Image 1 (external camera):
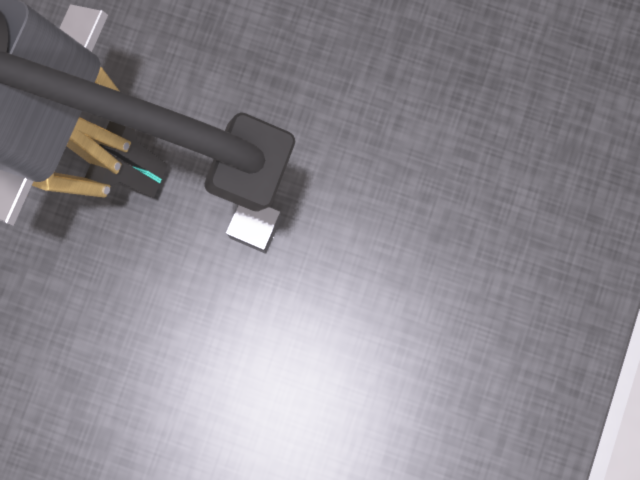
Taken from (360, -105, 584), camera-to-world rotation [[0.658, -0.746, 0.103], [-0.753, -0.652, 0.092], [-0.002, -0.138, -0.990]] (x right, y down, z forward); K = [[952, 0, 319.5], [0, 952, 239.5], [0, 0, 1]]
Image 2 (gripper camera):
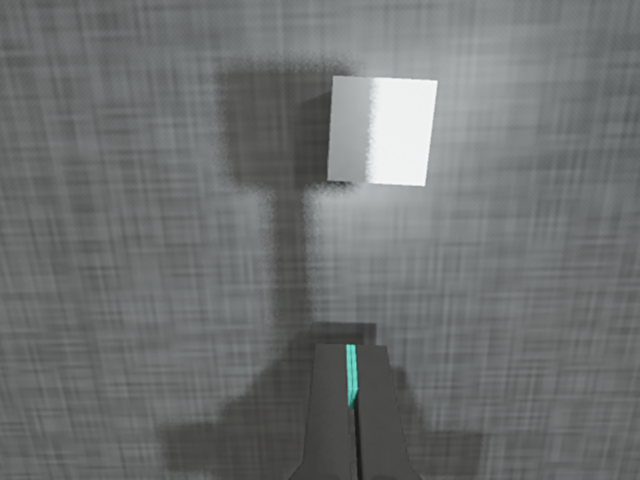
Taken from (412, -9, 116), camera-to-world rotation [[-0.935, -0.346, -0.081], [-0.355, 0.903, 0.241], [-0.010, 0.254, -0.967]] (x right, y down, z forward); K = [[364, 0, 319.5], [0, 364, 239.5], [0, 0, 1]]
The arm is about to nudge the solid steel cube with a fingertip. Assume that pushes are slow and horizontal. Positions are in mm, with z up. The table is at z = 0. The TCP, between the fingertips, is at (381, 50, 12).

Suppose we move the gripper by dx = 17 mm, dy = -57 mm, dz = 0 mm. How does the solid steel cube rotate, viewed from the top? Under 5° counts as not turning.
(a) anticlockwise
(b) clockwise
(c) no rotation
c
